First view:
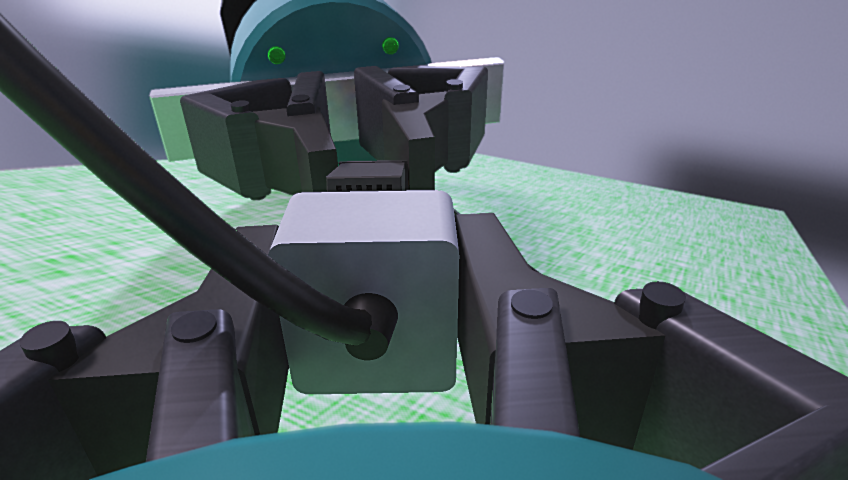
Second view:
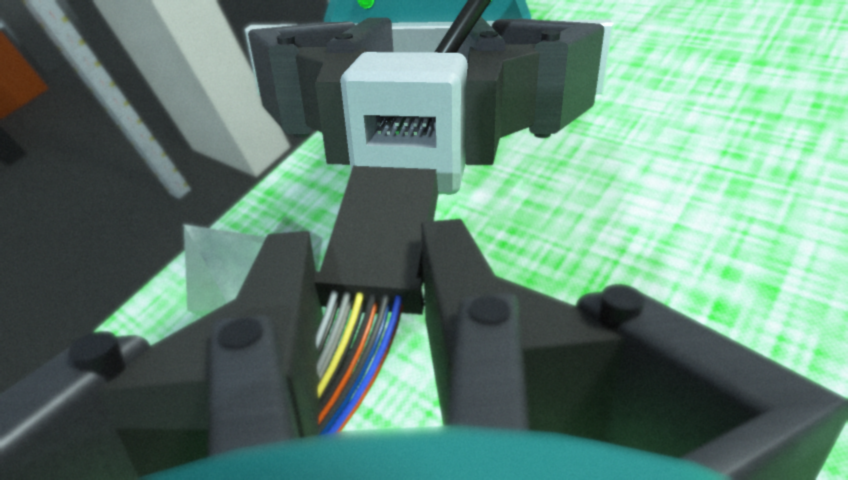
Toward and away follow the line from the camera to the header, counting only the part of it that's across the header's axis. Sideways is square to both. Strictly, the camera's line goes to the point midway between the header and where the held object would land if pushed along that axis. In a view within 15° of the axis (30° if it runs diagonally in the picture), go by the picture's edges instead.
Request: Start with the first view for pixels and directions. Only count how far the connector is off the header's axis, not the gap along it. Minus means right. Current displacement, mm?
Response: 3.6 mm

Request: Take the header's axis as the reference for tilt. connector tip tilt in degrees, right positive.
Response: -3

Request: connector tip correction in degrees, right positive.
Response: 3

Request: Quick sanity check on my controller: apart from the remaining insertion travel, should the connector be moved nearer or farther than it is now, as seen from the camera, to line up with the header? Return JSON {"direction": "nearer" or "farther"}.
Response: {"direction": "nearer"}

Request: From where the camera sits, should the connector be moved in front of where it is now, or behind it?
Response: in front

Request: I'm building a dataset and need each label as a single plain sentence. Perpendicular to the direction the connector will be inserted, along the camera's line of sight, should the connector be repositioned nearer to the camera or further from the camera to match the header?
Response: It should be repositioned nearer to the camera.

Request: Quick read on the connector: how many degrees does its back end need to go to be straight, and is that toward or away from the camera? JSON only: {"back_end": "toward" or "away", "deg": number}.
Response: {"back_end": "toward", "deg": 18}
